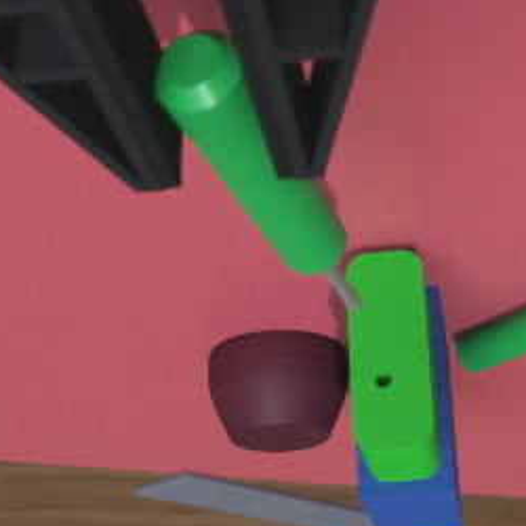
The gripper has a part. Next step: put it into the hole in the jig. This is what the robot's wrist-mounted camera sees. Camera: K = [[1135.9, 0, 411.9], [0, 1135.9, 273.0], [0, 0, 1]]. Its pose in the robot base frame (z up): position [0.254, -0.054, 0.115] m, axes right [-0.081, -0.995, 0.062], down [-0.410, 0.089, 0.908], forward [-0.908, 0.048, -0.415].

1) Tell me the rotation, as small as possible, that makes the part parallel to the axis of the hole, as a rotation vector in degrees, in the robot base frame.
[0, 1, -6]
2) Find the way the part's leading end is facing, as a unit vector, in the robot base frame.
[-0.99, -0.11, -0.02]
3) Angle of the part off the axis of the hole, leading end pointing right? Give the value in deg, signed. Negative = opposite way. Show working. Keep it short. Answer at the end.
Leading end at (359, 311)
50 mm back along its center line: (279, 193)
If it were straight, that would be at (317, 181)
The difference has a component of 39.5 px left
At about 6.86 px/mm, that's 39.5 / 6.86 = 5.8 mm
Its back end leans asin(5.8 / 50) = 7° that way, so its leading end points right
=> 7
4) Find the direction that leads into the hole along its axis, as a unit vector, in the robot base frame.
[-1.00, 0.00, 0.00]
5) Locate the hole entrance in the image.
(383, 380)
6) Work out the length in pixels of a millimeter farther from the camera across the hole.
4.3
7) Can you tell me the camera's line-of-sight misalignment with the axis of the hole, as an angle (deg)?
20
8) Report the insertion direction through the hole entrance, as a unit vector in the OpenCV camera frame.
[0.08, 0.41, 0.91]
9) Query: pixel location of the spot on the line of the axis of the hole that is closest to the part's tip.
(361, 312)
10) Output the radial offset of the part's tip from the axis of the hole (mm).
0.4
